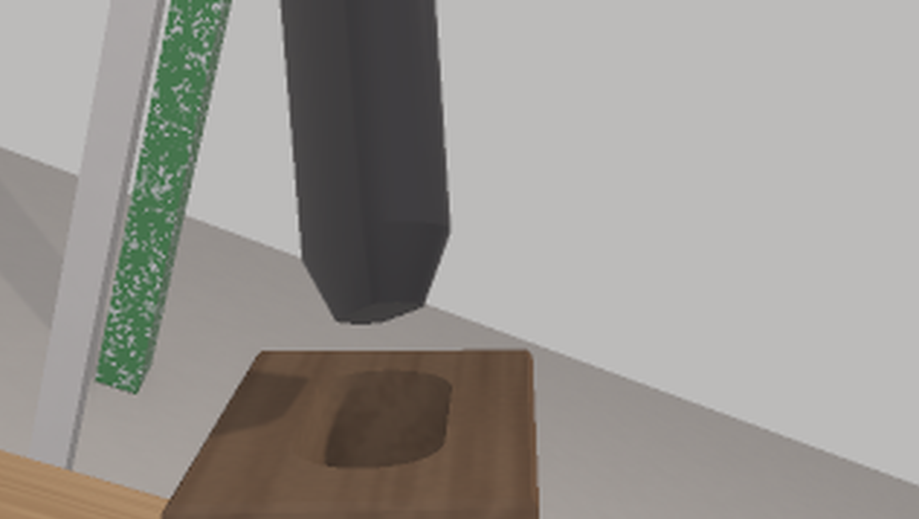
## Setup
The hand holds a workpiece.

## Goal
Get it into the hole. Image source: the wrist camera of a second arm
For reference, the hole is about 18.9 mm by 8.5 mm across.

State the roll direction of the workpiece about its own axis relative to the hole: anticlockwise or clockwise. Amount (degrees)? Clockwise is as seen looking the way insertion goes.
anticlockwise, 27.4°
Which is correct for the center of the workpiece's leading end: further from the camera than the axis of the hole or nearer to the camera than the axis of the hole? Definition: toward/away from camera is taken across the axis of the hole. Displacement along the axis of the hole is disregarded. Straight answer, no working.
further
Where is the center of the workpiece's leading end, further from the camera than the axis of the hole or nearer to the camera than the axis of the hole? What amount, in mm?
further, 6.2 mm
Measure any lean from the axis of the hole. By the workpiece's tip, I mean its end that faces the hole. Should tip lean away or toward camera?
away
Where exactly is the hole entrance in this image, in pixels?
(377, 414)
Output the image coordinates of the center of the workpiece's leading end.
(378, 313)
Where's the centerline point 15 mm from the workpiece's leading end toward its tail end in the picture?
(359, 59)
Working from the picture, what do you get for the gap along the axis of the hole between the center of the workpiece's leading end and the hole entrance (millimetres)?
4.5 mm
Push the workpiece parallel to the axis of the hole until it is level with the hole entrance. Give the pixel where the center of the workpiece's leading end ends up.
(385, 384)
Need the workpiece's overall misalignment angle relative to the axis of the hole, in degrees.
22.0°
